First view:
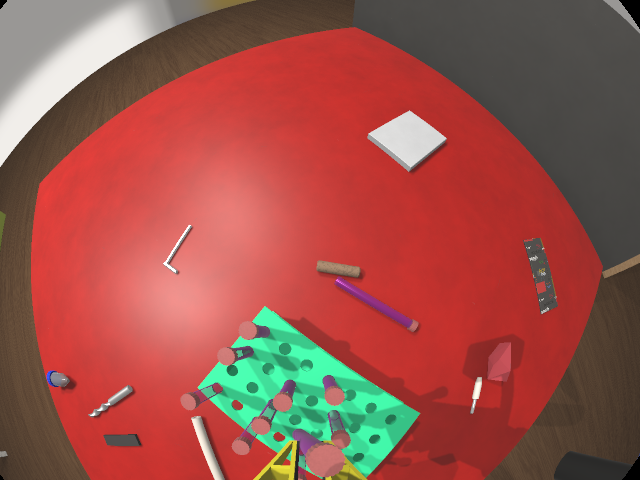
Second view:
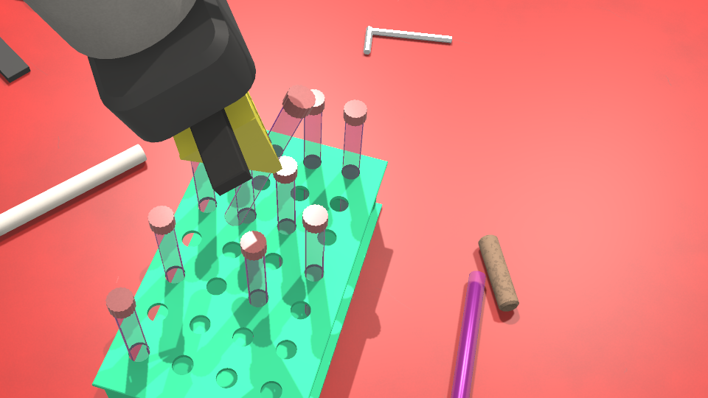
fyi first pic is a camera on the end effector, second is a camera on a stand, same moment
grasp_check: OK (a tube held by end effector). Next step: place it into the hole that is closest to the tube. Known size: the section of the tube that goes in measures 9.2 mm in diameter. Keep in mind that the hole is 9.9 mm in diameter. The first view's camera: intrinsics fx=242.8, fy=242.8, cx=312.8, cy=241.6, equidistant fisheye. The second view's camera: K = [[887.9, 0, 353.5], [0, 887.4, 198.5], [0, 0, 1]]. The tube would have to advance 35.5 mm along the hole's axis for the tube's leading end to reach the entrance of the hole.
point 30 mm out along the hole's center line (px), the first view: [292, 433]
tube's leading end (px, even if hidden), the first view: [299, 434]
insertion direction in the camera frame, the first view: [-0.01, 0.37, 0.93]
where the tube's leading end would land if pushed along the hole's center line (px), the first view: [301, 418]
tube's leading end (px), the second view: [233, 218]
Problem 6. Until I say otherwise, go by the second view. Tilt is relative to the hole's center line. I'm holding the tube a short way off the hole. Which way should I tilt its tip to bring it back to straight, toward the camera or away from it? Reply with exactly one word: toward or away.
toward
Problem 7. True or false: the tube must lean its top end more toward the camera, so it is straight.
False
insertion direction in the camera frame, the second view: [-0.05, 0.56, 0.83]
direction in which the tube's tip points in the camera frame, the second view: [-0.38, 0.51, 0.77]
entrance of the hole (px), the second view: [232, 249]
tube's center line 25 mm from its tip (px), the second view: [249, 190]
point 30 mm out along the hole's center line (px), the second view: [227, 217]
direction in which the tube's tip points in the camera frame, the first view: [-0.14, 0.64, 0.76]
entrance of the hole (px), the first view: [295, 419]
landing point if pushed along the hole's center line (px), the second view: [238, 256]
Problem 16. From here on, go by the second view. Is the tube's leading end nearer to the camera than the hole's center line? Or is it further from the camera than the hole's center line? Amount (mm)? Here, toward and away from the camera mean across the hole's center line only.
4.3 mm nearer
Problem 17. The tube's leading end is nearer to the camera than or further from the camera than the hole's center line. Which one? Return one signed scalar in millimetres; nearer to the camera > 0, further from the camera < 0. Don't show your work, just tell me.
+4.3
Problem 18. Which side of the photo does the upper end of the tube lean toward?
The right.
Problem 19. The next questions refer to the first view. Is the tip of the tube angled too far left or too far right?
Too far left
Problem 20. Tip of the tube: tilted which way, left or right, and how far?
5° to the left
